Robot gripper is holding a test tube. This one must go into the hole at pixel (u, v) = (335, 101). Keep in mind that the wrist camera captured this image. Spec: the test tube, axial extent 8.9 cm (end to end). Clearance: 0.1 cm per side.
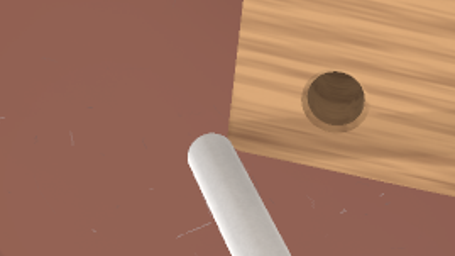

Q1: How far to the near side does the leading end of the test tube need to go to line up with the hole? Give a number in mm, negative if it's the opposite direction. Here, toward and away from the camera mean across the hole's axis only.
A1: 18
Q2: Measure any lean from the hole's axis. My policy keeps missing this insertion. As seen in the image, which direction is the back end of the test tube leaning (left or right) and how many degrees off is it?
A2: Right, 25 degrees
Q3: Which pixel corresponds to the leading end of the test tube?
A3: (209, 152)
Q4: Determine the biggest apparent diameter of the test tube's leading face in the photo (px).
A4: 42 px
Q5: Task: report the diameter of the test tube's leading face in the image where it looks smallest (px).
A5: 36 px
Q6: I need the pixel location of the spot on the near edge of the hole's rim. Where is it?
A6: (343, 75)
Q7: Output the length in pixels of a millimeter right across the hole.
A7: 4.8
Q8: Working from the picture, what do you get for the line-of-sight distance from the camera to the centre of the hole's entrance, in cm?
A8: 20.4 cm
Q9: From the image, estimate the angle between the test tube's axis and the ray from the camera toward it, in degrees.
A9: 35°
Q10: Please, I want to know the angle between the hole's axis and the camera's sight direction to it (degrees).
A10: 28°
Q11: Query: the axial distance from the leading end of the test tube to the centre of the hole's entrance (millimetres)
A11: 3 mm
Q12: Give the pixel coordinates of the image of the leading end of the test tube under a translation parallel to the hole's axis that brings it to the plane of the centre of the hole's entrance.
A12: (212, 144)
